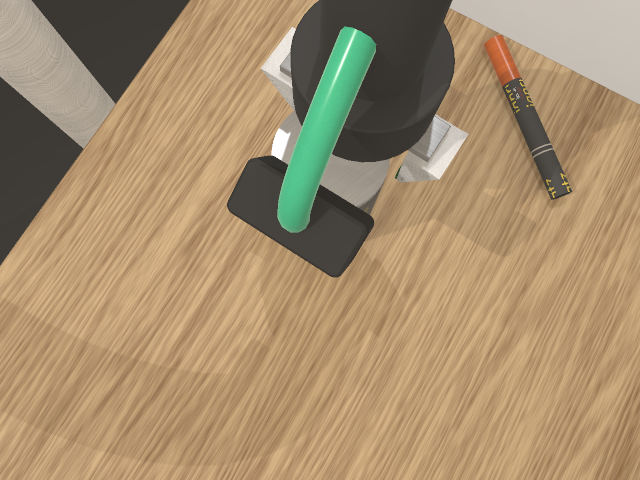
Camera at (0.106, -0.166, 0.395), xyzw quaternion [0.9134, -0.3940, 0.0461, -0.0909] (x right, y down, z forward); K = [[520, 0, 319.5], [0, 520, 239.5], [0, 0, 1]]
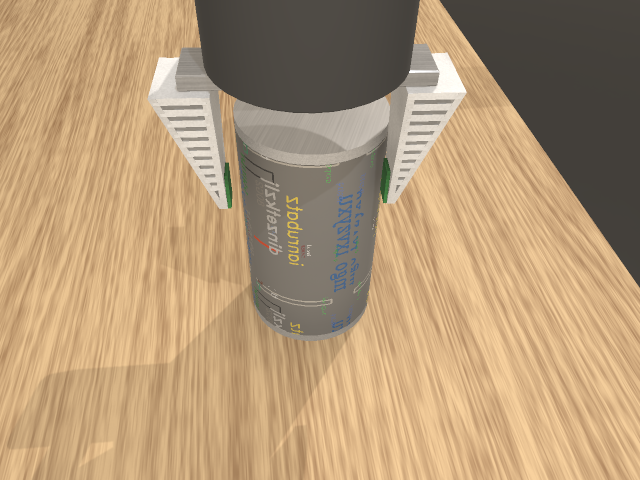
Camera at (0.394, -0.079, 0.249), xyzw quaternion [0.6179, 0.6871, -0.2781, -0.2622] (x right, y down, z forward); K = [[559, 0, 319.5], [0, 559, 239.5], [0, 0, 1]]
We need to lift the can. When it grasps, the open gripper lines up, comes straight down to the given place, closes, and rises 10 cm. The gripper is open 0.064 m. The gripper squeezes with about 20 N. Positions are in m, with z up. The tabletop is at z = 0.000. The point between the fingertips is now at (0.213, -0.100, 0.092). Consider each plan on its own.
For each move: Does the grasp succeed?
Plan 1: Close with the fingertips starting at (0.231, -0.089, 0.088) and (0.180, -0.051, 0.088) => No.
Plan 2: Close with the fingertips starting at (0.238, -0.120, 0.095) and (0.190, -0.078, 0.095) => No.
